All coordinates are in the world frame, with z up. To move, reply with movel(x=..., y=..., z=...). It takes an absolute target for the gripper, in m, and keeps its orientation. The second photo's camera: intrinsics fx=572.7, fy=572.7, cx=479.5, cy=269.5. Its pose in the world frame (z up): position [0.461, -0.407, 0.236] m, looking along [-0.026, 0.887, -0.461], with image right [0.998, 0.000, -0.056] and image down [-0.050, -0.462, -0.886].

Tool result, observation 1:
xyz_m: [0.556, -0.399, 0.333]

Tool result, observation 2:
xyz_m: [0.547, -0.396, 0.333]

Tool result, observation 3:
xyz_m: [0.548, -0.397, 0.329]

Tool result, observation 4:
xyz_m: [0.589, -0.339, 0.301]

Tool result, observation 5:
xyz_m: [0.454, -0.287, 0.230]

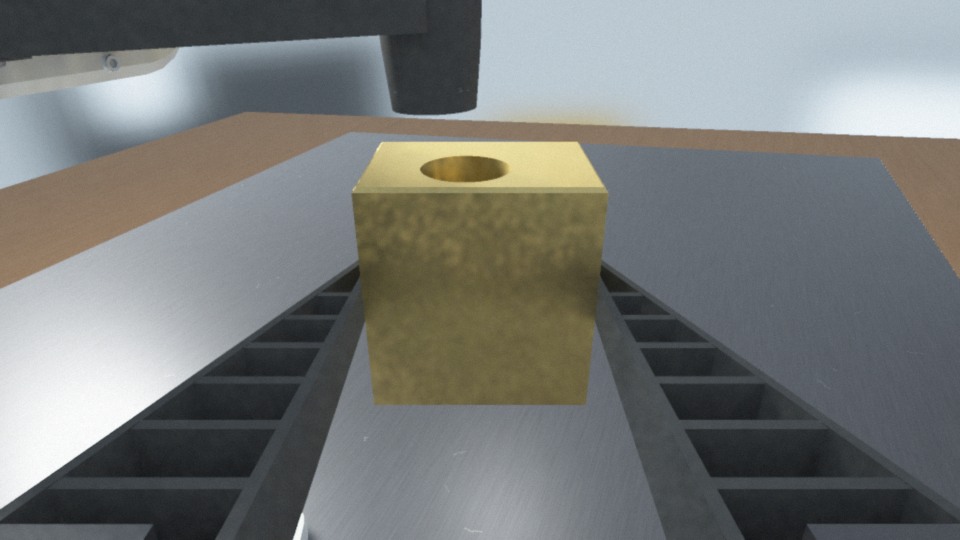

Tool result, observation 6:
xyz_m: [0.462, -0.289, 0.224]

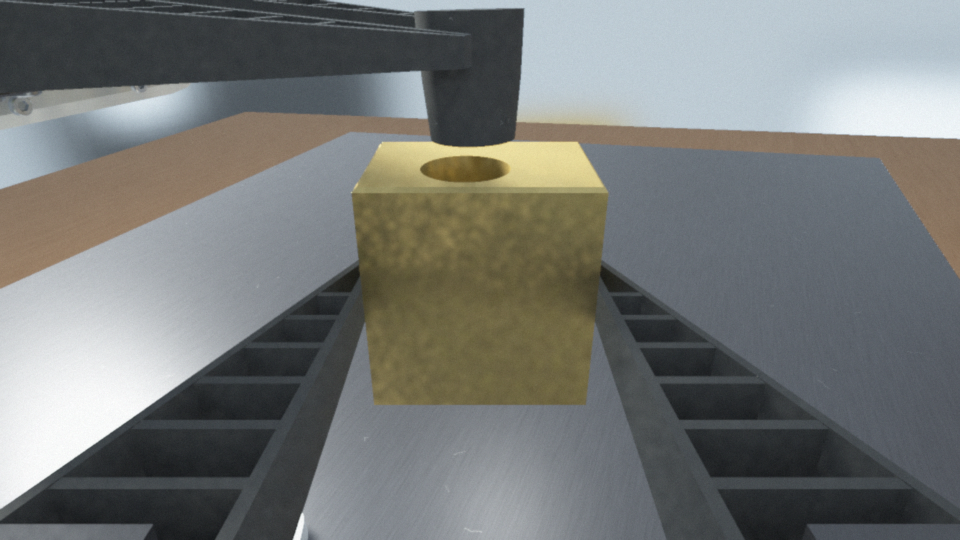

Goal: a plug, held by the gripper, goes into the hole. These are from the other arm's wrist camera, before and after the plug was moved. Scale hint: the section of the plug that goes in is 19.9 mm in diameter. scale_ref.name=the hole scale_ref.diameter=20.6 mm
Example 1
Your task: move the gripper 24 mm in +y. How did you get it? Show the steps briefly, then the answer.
Now at [0.462, -0.289, 0.224]
Move by [0.000, 0.024, 0.000]
x: 0.462 + 0.000 = 0.462
y: -0.289 + 0.024 = -0.265
z: 0.224 + 0.000 = 0.224
Final answer: movel(x=0.462, y=-0.265, z=0.224)
